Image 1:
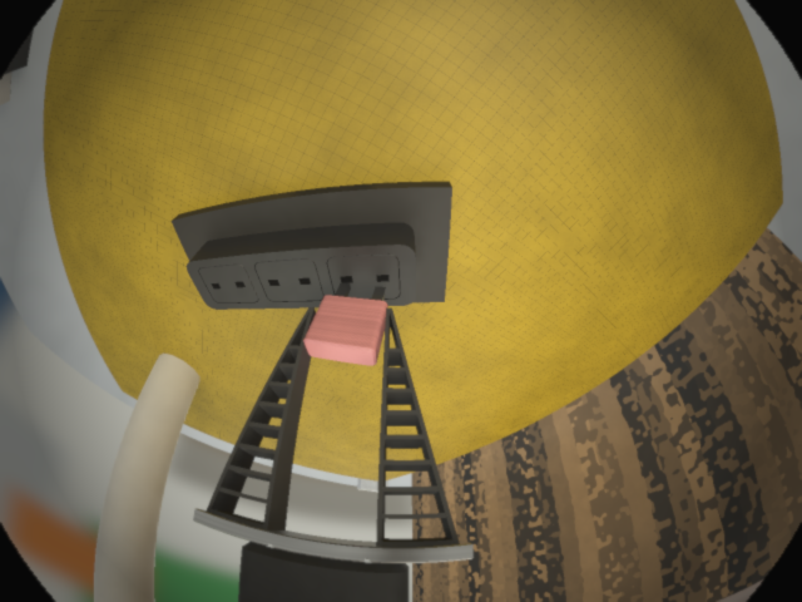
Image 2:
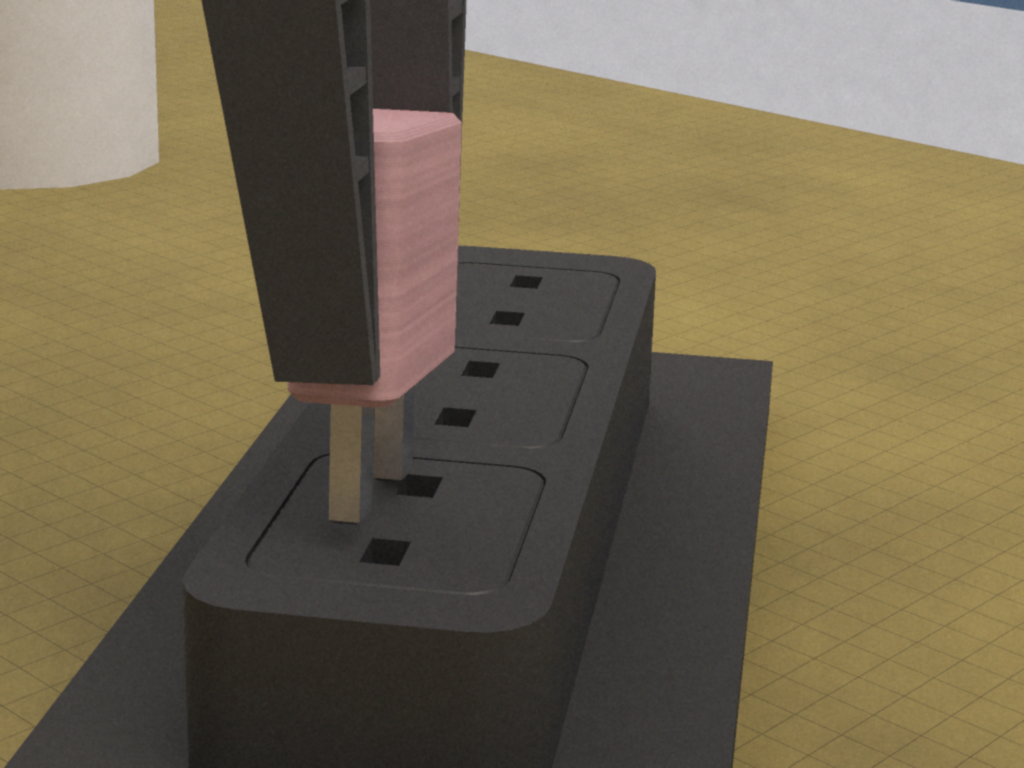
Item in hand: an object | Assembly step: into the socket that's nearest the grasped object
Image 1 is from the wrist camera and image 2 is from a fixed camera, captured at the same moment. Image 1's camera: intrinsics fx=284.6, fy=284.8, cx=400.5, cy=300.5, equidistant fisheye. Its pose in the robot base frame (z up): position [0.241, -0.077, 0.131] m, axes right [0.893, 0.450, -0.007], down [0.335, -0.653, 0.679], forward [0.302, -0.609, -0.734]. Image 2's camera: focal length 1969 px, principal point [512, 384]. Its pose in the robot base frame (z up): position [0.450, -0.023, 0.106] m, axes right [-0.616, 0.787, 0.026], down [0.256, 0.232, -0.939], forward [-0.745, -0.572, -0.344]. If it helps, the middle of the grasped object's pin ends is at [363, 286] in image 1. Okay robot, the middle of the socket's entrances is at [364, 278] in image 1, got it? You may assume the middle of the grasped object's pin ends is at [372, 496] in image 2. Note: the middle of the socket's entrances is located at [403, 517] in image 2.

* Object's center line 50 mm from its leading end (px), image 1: [339, 354]
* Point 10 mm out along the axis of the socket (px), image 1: [362, 289]
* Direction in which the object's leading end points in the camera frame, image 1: [0.15, -0.68, 0.71]
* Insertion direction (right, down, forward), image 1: [0.01, -0.68, 0.73]
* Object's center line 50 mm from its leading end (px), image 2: [381, 121]
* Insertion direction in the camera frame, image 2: [-0.03, 0.94, 0.34]
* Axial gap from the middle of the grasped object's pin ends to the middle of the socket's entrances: 0.0021 m
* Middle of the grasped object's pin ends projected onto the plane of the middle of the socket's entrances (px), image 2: [372, 511]
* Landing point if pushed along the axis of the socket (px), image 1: [363, 284]

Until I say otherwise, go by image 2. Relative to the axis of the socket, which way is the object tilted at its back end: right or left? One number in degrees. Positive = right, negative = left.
1

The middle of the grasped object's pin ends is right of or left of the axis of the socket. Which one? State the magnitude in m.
Left, 0.0041 m

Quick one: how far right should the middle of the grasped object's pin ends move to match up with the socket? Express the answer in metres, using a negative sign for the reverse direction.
0.0041

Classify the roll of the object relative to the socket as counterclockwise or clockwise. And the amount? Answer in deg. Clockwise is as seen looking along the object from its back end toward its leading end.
Clockwise, 2°

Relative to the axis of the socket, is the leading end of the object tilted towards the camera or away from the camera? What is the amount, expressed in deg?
Towards, 8°

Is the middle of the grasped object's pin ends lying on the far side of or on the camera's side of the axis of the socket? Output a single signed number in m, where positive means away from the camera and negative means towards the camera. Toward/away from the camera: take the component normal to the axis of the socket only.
0.0021

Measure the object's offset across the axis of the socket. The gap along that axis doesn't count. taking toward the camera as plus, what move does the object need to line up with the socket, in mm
+2.1 mm

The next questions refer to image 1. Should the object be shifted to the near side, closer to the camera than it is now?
Yes

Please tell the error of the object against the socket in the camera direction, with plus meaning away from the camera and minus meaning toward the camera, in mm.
+4.6 mm
